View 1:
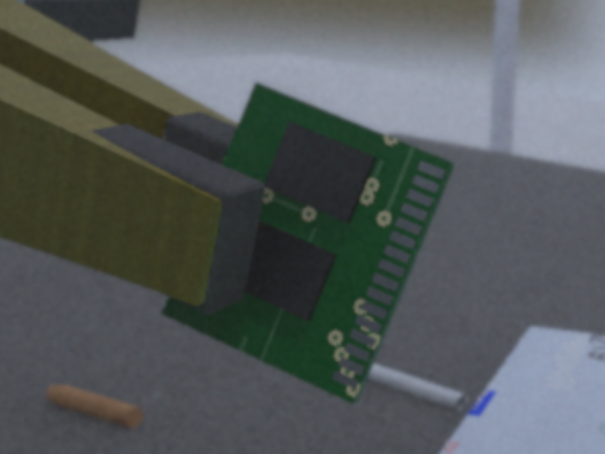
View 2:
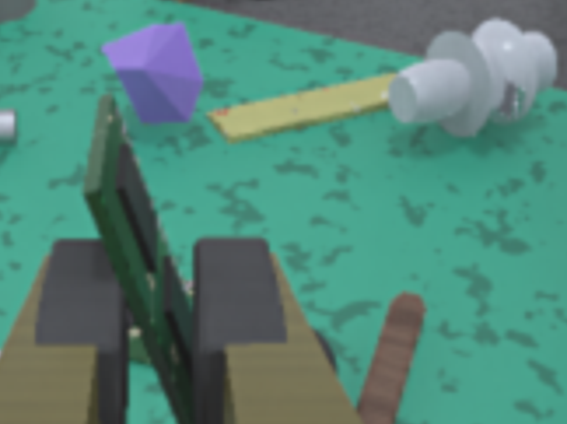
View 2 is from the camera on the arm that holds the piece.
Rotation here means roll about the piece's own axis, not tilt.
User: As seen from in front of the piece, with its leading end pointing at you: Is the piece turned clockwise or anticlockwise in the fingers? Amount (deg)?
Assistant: 18.8 deg clockwise

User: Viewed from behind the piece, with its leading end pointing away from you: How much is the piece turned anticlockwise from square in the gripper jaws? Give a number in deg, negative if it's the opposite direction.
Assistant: 18.8

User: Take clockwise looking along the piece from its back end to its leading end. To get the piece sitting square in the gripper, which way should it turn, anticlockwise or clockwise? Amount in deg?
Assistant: 18.8 deg clockwise

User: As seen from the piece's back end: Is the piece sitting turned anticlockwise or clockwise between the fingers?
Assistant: Anticlockwise
